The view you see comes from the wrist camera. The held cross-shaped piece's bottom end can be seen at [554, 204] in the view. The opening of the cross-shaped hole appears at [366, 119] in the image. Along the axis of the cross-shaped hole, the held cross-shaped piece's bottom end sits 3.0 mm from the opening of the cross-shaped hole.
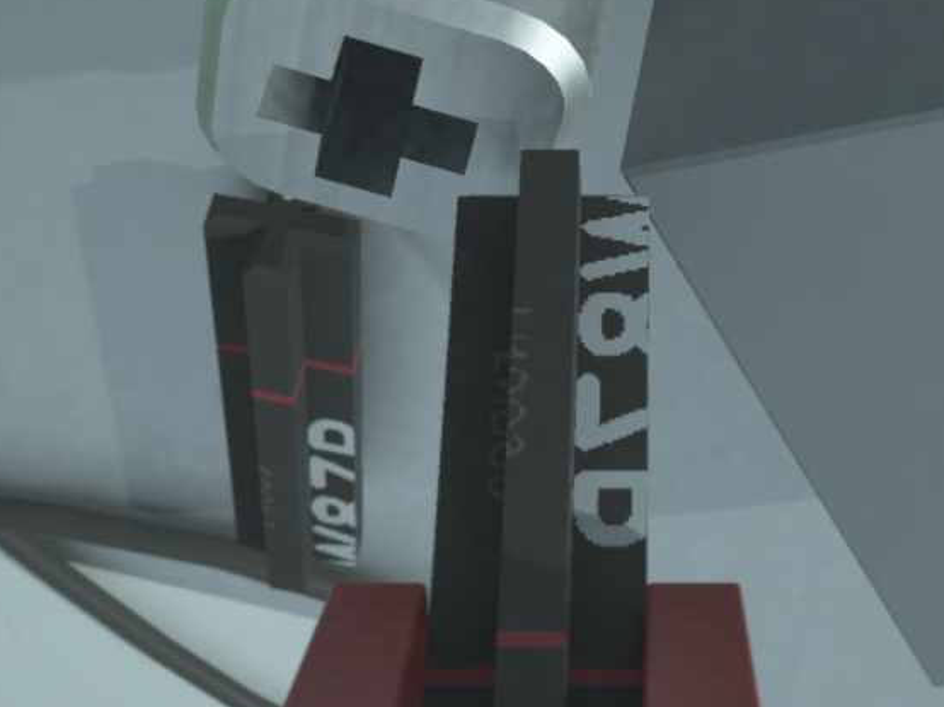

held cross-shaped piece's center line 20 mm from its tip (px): [547, 411]
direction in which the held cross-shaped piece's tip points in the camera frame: [0.00, -0.86, 0.51]
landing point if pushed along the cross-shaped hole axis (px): [561, 176]
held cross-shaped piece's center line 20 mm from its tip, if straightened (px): [510, 409]
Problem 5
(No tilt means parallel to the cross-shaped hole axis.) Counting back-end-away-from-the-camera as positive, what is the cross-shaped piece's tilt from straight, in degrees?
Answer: -2 degrees
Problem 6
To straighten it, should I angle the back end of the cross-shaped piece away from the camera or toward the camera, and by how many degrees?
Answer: Away from the camera, 2 degrees
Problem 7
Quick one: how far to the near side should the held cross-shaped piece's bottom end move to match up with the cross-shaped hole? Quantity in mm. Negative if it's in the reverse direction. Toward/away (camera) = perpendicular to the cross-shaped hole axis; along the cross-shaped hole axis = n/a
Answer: 0
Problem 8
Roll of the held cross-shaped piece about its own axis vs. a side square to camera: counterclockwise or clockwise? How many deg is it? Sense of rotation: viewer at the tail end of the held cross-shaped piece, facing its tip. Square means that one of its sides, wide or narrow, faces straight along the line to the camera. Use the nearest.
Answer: counterclockwise, 4°
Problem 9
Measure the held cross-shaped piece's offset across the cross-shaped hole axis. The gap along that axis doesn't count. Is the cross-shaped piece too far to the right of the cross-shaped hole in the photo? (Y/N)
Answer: Y
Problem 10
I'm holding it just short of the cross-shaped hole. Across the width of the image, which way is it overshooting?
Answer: To the right.
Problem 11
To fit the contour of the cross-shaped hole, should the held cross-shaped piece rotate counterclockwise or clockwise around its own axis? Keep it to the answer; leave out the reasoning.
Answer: clockwise
